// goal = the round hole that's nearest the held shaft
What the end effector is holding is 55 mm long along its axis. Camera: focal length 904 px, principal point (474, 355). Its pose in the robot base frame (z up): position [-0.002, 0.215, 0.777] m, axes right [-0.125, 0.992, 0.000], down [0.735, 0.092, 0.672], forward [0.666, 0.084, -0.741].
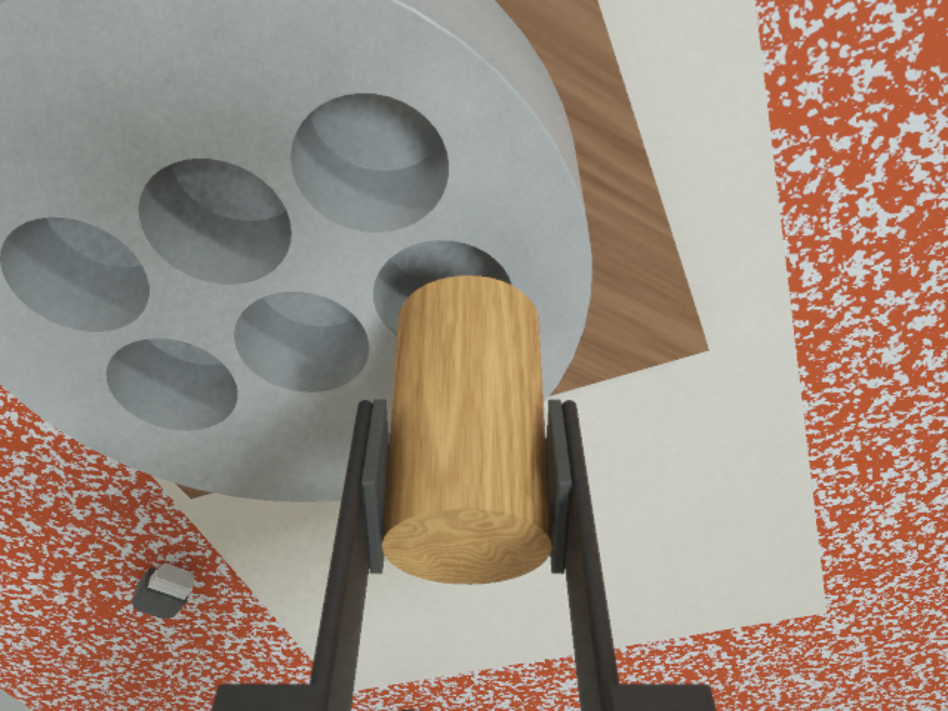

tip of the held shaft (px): (468, 324)
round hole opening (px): (443, 298)
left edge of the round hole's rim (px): (373, 296)
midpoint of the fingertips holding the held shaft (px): (467, 443)
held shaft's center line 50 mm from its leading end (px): (467, 524)
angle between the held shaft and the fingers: 17.7 degrees
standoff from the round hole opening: 14.1 mm
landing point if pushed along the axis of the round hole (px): (468, 285)
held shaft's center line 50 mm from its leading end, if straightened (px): (467, 499)

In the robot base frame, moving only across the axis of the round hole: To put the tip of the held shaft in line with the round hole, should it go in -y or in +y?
-y

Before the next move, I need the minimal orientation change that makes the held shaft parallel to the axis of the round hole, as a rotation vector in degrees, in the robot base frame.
[1, -10, 0]

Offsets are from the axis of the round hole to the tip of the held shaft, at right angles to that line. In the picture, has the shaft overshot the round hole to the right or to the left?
It has overshot to the right.

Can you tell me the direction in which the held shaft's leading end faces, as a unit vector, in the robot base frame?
[-0.17, -0.02, -0.99]

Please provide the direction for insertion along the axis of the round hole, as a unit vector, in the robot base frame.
[0.00, 0.00, -1.00]

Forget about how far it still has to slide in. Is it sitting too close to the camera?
Yes

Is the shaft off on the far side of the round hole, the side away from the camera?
No

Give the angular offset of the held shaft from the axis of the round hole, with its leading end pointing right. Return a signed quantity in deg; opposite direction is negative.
-0.2

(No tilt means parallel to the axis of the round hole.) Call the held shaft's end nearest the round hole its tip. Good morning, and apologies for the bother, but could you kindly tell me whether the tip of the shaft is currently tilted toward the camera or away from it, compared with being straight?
Toward

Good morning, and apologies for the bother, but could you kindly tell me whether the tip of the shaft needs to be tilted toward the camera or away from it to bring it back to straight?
Away
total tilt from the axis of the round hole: 9.8 degrees
